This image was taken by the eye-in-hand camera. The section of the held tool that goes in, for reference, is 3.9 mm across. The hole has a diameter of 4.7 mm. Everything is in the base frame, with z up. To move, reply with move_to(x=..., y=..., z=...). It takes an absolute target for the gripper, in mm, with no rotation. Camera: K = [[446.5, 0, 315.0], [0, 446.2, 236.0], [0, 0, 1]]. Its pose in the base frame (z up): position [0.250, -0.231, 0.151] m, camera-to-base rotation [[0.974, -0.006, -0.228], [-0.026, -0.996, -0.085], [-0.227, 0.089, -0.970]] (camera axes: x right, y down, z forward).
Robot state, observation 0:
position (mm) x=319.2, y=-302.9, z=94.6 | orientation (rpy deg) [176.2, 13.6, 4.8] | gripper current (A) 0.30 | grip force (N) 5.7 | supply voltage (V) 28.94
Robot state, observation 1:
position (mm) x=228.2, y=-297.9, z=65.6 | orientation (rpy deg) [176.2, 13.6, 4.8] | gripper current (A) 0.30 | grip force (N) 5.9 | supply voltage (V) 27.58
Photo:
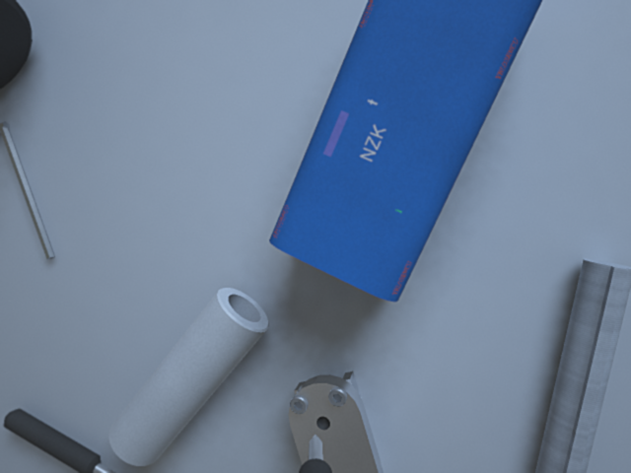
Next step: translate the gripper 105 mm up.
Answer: move_to(x=228.2, y=-297.9, z=170.6)
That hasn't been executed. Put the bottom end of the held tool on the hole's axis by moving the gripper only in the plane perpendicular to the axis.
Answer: move_to(x=227.8, y=-300.8, z=65.6)
